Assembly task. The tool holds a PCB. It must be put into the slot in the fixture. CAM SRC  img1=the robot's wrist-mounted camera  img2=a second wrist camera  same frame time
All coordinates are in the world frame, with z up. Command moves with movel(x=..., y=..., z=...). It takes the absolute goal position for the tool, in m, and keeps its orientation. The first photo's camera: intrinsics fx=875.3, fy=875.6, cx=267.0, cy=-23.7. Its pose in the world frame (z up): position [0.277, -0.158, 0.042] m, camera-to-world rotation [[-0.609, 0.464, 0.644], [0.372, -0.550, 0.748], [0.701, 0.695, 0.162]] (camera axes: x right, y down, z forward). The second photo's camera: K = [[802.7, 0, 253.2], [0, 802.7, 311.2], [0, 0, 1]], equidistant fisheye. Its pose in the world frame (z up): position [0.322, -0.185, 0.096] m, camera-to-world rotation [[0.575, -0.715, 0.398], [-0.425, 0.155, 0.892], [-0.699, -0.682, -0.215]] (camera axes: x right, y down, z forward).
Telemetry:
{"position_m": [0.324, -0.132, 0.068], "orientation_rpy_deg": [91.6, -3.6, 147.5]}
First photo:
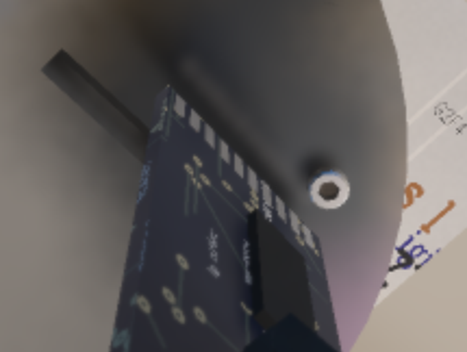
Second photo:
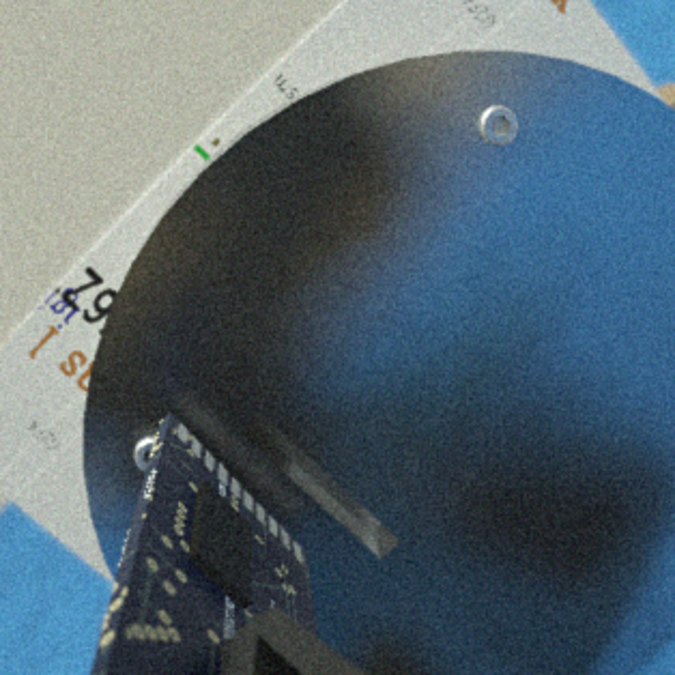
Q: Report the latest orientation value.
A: [91.6, -3.6, 147.5]
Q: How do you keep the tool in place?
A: movel(x=0.324, y=-0.132, z=0.068)
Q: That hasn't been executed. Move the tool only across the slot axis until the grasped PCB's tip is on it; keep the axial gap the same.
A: movel(x=0.329, y=-0.135, z=0.060)
